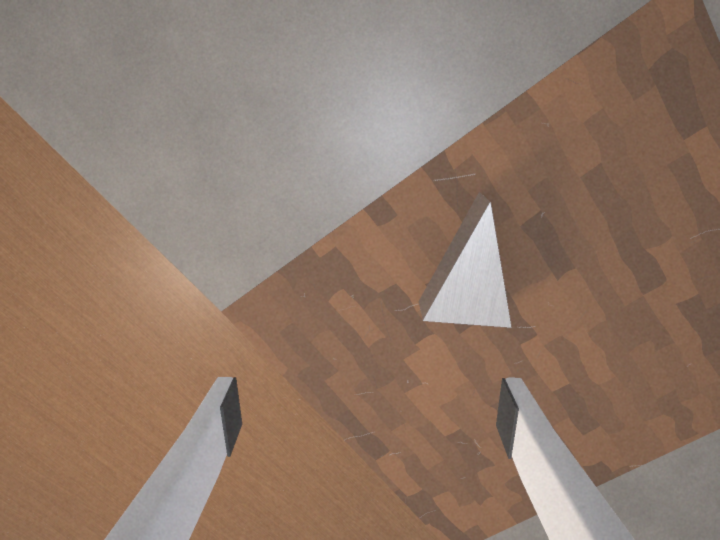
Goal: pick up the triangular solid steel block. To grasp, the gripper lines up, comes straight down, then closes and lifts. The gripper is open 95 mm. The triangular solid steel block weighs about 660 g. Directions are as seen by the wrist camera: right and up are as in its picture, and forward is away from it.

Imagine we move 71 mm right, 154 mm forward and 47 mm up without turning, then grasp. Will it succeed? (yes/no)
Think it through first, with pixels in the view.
Open fingertips: [398, 272] and [533, 272]
Their height above the table: 16 mm
Way in: clear.
The fingers overlap it by 15 mm from their tips.
Width at the pads: 46 mm
Once gripped, the pads press on it about 20° from head-on.
Weight: about 660 g
Center of mass: [469, 277], 4 mm horizontally from the middle of where it's gripped
The pads can hold that.
Answer: yes

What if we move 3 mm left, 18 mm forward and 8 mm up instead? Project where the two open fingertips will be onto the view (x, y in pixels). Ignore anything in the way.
[244, 369] and [477, 369]

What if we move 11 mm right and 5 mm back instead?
[266, 404] and [532, 405]

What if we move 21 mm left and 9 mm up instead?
[181, 375] and [440, 376]

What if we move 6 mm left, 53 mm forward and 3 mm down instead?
[257, 374] and [453, 375]

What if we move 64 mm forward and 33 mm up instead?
[272, 300] and [460, 300]

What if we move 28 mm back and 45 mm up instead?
[216, 280] and [526, 280]

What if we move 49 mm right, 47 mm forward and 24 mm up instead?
[369, 320] and [572, 320]
